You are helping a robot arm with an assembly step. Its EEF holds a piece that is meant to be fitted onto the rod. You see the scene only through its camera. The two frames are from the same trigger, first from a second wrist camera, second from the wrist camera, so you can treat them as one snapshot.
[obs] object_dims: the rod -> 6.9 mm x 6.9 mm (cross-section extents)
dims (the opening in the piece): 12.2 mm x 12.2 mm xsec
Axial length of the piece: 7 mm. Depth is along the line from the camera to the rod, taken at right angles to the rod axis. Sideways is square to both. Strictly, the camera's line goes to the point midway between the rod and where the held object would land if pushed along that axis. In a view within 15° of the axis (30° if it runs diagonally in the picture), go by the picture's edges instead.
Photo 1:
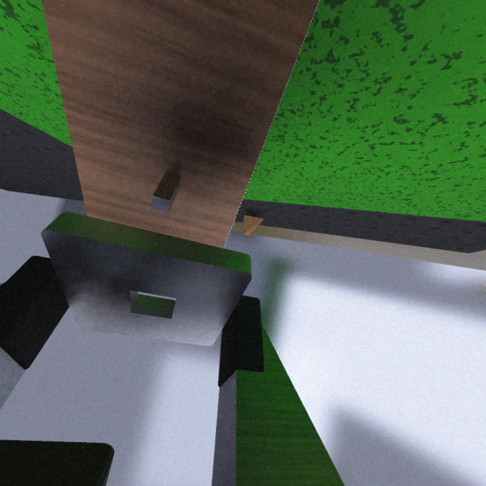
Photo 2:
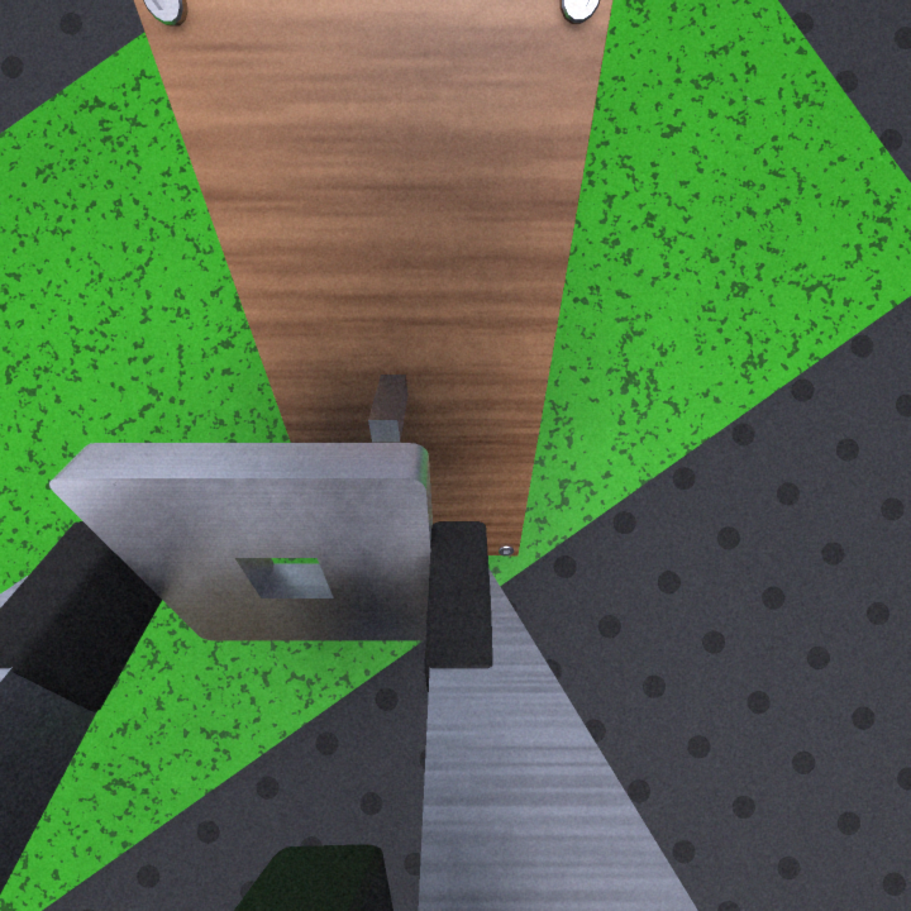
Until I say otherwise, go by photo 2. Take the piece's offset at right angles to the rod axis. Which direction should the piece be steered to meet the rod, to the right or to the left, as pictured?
It should be steered to the right.
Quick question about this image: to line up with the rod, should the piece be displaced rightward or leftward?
It should be displaced rightward.
